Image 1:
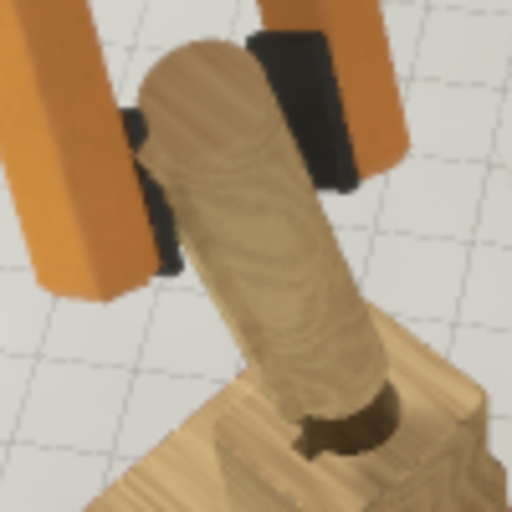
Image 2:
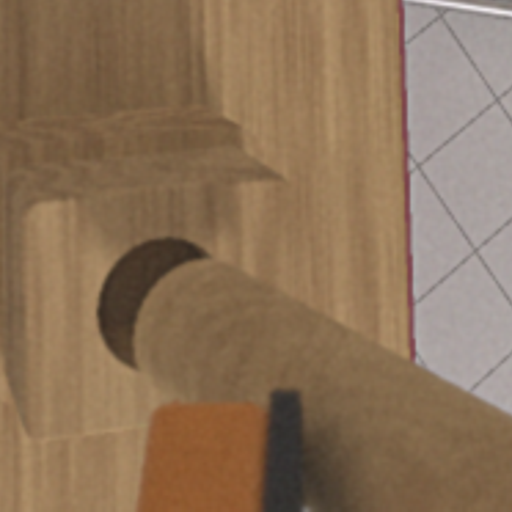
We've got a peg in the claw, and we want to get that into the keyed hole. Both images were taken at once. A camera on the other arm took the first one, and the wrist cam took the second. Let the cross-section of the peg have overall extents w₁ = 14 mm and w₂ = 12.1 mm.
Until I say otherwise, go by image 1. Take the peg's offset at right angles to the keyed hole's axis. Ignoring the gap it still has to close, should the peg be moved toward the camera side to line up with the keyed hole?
No

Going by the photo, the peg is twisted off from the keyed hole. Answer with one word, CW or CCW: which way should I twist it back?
CCW

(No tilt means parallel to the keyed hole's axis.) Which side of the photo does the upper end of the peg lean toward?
The left.

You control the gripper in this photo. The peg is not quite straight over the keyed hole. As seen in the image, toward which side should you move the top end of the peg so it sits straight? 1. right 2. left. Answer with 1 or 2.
1

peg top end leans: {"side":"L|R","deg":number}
{"side":"L","deg":9}

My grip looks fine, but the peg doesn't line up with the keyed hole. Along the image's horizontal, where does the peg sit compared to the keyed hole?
To the left of it.

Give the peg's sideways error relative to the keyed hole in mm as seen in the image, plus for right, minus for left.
-1.0 mm

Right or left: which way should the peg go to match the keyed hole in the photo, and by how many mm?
Right, 1.0 mm

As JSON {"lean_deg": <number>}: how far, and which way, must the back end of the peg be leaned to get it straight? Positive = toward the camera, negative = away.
{"lean_deg": -6}

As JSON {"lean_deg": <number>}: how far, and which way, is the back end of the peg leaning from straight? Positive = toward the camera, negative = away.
{"lean_deg": 6}

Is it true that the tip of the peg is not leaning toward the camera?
Yes
